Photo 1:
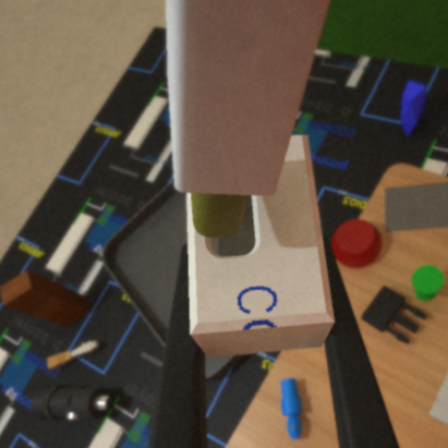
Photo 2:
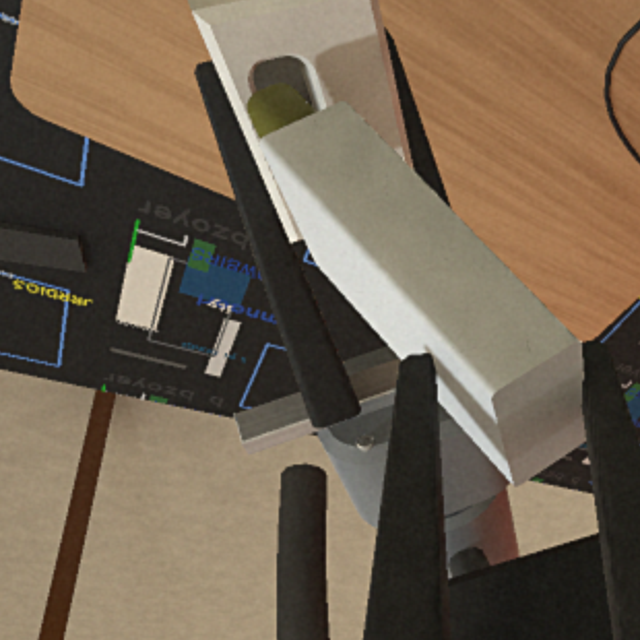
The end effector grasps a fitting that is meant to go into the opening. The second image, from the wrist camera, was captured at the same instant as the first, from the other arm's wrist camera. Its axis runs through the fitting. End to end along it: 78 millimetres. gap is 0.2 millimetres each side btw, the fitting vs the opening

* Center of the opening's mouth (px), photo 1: [230, 208]
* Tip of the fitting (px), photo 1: [213, 194]
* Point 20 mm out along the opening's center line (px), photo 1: [218, 141]
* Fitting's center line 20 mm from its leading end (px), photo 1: [222, 111]
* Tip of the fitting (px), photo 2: [289, 143]
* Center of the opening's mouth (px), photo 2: [297, 120]
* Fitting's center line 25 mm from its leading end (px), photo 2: [357, 216]
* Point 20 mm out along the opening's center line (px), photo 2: [328, 191]
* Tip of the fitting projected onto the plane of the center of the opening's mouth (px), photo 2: [281, 125]
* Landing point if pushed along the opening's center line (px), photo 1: [216, 209]
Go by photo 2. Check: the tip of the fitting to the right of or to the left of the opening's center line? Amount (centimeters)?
0.30 cm left
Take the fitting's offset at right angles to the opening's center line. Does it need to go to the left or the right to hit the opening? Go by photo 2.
right
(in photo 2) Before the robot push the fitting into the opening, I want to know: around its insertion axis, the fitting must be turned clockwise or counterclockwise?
Clockwise
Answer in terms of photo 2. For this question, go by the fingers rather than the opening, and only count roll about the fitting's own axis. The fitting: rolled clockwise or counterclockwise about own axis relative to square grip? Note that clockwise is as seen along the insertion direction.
Counterclockwise
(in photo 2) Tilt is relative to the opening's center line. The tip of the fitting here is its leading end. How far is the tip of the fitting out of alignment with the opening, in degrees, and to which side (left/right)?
12.6 degrees, left
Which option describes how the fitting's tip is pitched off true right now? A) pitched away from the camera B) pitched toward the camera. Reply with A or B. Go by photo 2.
A
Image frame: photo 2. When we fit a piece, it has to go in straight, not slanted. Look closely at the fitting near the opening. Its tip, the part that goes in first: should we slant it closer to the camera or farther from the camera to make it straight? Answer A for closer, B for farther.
A
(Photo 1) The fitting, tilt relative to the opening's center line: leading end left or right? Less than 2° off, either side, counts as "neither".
Left
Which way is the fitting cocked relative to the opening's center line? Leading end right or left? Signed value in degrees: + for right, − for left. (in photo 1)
-12.8
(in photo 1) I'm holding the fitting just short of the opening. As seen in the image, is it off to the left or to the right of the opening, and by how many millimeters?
To the left, 3.0 mm
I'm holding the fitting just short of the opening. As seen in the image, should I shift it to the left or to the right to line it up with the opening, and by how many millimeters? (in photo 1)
To the right, 3.0 mm
